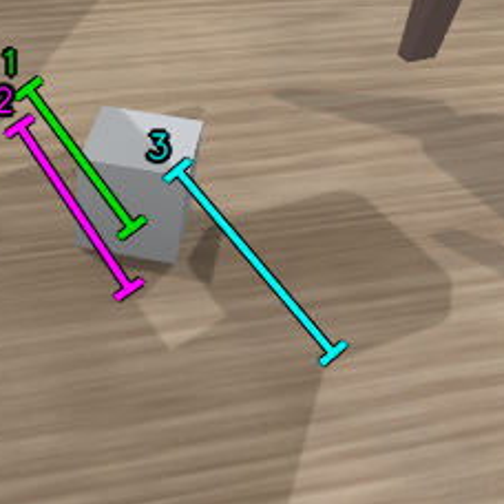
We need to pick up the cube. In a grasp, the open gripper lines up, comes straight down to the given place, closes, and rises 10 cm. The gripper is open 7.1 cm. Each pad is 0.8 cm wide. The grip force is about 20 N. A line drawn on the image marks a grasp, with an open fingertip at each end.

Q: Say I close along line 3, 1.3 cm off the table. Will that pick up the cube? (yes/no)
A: no
